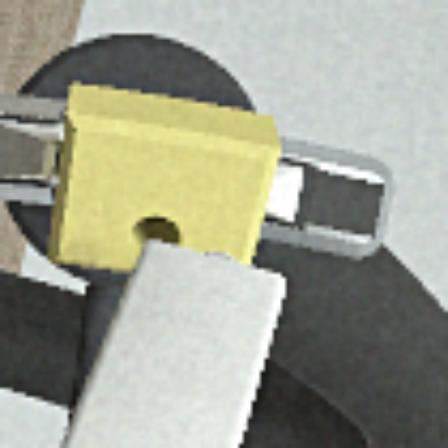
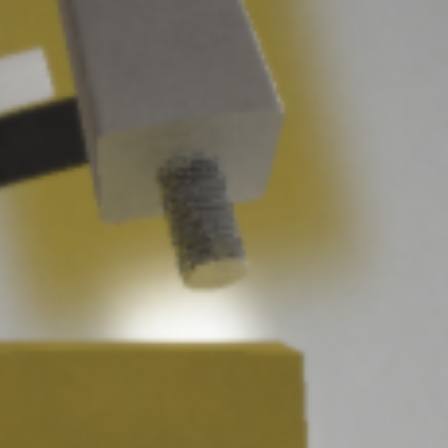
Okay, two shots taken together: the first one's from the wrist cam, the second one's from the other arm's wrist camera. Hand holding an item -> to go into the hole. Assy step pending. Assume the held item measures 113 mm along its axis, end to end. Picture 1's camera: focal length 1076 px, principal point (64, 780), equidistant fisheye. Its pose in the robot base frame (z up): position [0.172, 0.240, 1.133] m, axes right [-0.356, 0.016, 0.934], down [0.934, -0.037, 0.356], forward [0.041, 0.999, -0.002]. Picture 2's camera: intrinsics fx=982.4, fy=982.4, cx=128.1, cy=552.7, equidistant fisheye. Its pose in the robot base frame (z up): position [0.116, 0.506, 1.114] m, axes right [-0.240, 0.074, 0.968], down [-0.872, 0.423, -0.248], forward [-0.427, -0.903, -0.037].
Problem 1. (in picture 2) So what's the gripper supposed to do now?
Swing the item's back end 11° right, pivoting on its tip. Move the item 9.4 mm left and 2.4 mm closer to the camera. Then push it straight in.
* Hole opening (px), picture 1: (155, 238)
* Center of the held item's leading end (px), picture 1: (217, 271)
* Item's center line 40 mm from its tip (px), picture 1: (168, 413)
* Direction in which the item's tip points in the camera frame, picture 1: [0.27, -0.81, 0.53]
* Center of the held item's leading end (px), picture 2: (216, 276)
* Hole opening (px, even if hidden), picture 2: (130, 363)
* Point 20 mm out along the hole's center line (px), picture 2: (130, 200)
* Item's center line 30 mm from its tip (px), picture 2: (159, 67)
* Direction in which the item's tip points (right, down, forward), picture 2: [0.20, 0.97, -0.15]
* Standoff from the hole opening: 11.3 mm
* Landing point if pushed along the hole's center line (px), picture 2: (219, 370)
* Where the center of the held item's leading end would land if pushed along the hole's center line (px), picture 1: (214, 237)
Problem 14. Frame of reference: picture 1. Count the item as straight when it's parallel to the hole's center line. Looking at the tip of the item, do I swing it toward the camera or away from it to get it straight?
Toward
